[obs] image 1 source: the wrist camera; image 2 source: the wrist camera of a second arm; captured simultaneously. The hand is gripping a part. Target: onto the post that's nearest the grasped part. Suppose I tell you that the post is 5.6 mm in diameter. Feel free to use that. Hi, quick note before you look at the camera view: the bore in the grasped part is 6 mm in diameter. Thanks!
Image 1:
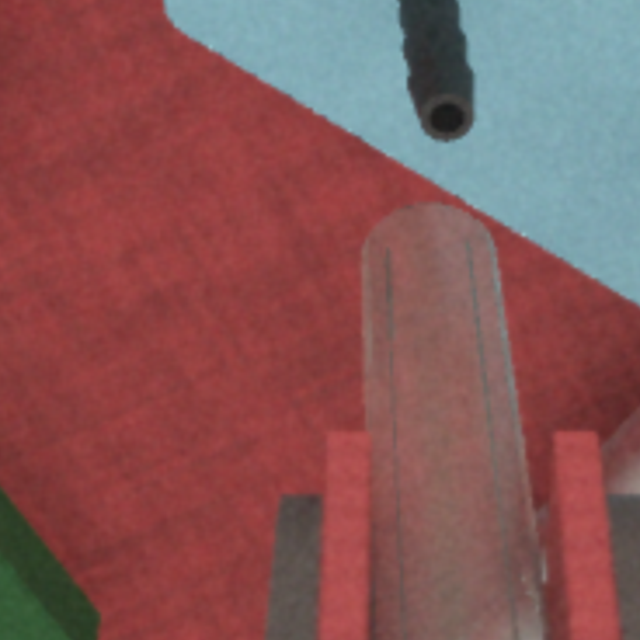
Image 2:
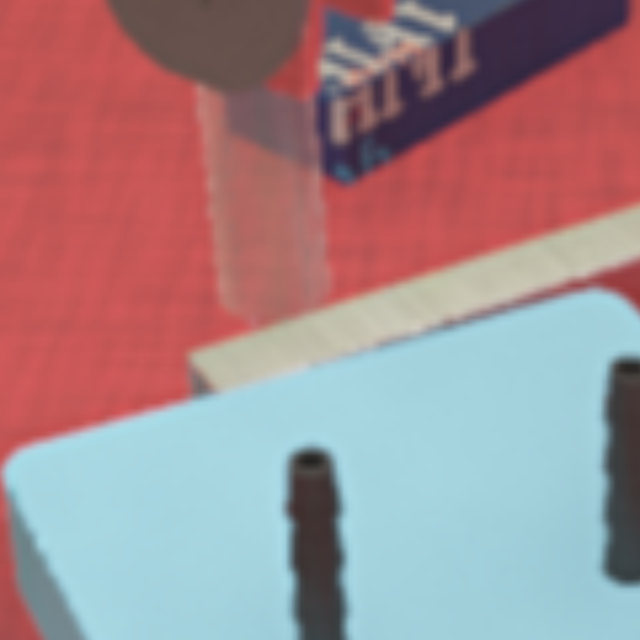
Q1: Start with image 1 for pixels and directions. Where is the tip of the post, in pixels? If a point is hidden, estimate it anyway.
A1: [447, 117]

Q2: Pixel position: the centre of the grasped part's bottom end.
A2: [428, 258]

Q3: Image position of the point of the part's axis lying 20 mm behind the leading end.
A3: [445, 455]

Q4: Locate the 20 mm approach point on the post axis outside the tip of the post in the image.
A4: [472, 266]

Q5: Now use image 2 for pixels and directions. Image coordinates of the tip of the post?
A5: [310, 460]

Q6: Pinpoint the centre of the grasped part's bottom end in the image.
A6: [274, 293]

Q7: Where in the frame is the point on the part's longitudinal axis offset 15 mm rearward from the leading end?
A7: [260, 146]

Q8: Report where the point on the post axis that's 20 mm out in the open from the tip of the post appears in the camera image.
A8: [298, 276]

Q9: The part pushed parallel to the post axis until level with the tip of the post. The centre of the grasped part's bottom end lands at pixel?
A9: [287, 477]

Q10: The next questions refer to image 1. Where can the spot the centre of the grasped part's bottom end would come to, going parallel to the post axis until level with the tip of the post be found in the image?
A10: [408, 112]

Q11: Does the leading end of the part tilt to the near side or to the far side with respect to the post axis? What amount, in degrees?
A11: 1° to the far side

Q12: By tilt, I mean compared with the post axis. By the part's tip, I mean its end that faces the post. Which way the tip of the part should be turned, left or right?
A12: It should be turned to the left.

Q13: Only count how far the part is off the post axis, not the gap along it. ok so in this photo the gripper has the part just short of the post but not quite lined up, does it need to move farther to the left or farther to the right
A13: farther to the right

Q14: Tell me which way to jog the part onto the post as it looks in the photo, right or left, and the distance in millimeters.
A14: Right, 3.0 millimeters

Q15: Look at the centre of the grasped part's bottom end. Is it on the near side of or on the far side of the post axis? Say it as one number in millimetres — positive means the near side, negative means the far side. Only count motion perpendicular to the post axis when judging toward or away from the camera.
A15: +1.0

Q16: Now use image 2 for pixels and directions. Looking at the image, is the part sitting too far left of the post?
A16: Yes

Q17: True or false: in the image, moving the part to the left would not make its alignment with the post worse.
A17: False
